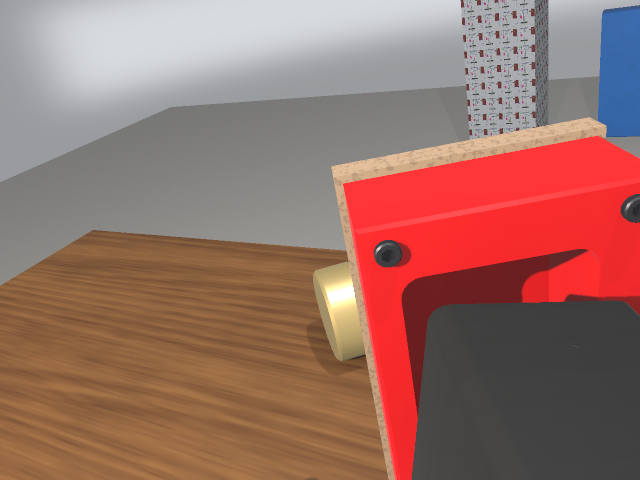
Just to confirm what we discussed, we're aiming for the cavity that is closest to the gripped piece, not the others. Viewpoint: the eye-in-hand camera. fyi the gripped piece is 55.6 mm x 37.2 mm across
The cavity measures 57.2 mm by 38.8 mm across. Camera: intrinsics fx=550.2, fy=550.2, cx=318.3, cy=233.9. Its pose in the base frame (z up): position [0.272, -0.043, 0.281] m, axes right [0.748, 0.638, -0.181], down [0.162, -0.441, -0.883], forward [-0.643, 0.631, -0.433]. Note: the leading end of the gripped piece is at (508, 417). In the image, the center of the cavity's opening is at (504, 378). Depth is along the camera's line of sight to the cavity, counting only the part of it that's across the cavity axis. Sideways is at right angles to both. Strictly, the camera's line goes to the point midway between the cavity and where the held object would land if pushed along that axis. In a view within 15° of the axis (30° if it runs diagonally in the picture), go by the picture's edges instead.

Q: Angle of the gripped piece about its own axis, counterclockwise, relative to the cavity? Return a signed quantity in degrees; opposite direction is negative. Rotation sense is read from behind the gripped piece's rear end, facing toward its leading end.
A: -10
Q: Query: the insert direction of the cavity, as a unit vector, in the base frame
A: [-0.68, 0.73, 0.00]
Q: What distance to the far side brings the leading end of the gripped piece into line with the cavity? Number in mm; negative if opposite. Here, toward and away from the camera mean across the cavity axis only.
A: -0.8
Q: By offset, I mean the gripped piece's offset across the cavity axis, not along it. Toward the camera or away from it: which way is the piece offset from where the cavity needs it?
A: Away
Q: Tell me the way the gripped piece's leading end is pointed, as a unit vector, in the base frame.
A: [-0.68, 0.73, 0.00]
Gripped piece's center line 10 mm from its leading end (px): (527, 457)
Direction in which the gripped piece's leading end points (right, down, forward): [-0.04, -0.43, 0.90]
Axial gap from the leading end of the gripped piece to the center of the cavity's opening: 9.3 mm
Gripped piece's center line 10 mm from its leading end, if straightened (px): (527, 457)
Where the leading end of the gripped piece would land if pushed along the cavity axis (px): (493, 386)
